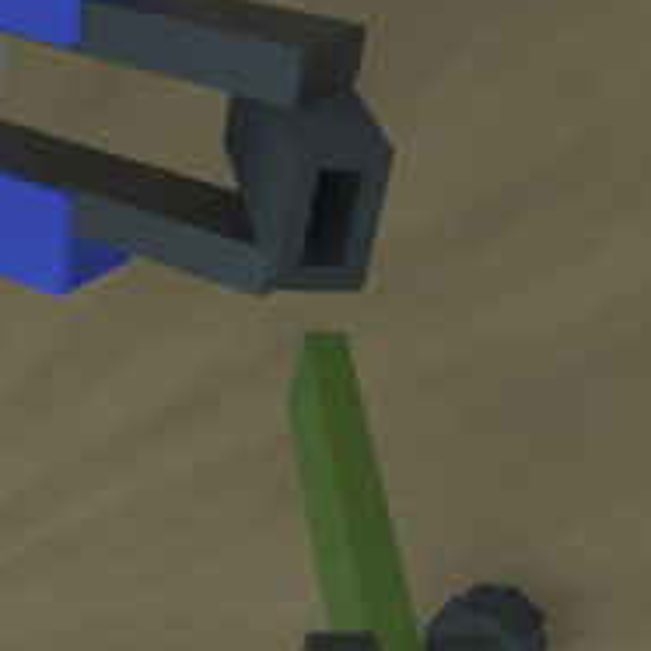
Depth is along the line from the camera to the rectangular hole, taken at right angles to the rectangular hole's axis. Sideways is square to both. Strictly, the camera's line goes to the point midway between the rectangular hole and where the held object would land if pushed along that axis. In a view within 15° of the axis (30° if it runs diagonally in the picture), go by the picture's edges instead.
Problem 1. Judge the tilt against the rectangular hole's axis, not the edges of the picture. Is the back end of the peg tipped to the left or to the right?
left
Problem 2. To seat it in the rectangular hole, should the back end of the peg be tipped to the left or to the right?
right
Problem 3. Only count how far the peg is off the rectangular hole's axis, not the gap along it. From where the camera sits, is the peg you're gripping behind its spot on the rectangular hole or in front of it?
Behind
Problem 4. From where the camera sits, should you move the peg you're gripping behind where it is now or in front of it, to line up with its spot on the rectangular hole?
In front
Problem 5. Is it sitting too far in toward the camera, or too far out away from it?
Too far out away from it
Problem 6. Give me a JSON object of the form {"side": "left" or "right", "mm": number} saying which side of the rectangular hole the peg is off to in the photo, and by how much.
{"side": "left", "mm": 9.5}
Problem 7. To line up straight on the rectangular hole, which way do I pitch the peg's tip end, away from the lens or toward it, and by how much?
Away from the lens, 11°
